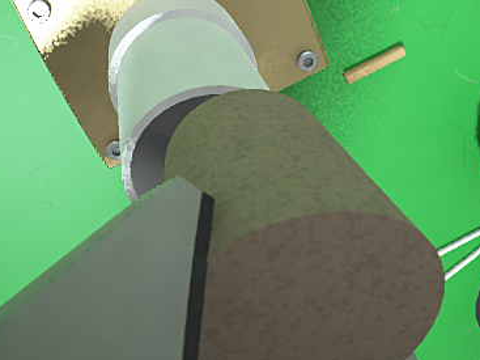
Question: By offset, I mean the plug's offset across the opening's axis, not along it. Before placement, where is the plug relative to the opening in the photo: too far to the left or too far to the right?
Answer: It's too far to the right.

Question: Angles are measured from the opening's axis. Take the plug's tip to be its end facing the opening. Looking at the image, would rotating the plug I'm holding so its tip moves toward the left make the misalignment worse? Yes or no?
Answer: No

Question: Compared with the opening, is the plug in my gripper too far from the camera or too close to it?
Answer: It's too close to the camera.

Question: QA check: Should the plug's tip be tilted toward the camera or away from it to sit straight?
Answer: The tip should be tilted 5° toward the camera.

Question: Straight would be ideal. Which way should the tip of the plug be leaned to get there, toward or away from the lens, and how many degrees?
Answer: Toward the lens, 5°
